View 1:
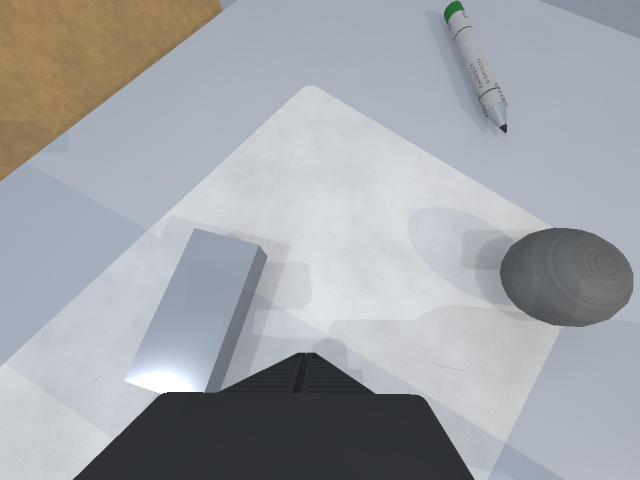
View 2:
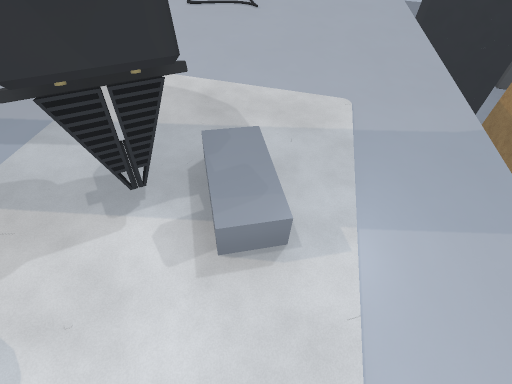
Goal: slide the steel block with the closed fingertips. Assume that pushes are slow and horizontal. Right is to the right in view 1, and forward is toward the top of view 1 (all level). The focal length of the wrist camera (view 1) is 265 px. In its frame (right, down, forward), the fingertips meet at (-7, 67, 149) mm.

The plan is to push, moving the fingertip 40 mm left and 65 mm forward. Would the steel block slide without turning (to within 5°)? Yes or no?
No

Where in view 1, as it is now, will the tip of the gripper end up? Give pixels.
(246, 248)

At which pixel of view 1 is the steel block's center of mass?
(206, 309)

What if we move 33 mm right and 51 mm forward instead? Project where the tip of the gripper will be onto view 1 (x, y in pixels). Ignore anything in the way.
(360, 270)

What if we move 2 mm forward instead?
(306, 355)
